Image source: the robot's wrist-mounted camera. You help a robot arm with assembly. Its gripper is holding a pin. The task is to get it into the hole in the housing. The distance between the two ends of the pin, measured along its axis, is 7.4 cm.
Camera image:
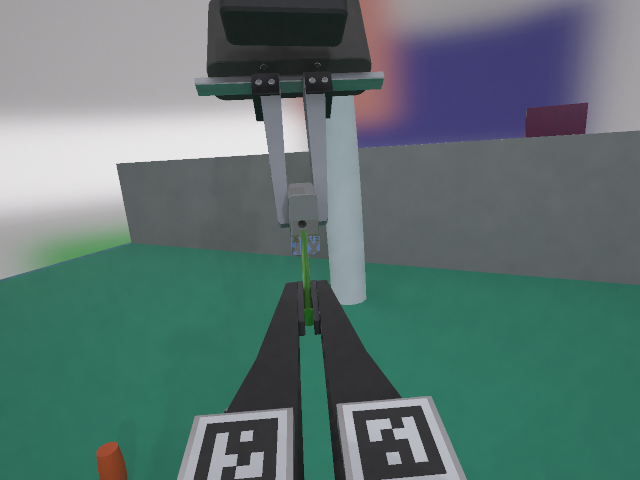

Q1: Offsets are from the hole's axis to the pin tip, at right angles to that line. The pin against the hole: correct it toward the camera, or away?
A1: away
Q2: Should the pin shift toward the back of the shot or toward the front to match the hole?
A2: Toward the back
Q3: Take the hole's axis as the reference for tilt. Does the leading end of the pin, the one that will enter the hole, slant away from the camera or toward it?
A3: toward
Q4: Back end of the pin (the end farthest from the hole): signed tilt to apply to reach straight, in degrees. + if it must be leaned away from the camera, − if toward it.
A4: -2.8°
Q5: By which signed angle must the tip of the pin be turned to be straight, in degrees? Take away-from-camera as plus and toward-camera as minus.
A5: +2.8°
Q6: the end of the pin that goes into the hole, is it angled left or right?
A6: right
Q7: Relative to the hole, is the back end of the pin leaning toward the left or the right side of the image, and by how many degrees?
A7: Toward the left side, 2.3 degrees
